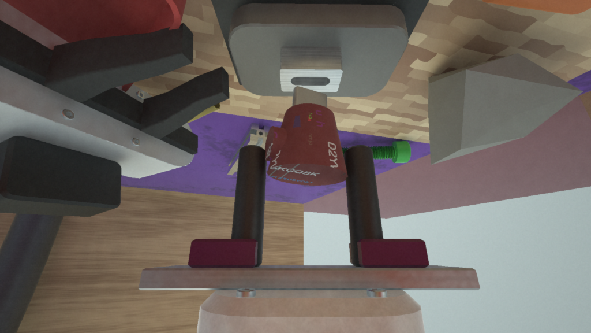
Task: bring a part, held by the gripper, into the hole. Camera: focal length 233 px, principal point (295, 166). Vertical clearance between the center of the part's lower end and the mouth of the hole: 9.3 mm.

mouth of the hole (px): (310, 81)
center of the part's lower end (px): (310, 92)
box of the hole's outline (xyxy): [290, 76, 330, 85]
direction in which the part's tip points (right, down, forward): [0.05, -0.95, 0.31]
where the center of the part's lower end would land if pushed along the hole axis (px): (310, 75)
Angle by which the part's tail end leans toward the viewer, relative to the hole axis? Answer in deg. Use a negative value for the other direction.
-1
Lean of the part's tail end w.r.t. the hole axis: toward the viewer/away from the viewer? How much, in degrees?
away, 1 degree
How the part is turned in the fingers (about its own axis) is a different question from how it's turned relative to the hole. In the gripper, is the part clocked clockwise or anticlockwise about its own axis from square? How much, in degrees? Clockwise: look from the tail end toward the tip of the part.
clockwise, 21 degrees
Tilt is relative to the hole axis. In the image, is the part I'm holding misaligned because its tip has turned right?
Yes
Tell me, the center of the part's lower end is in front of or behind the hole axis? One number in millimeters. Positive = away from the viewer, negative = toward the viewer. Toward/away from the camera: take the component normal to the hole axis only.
-3.8
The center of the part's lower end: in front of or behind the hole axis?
in front
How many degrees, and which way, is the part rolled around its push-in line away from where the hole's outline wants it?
21° clockwise.
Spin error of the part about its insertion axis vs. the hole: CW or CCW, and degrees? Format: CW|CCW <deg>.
CW 21
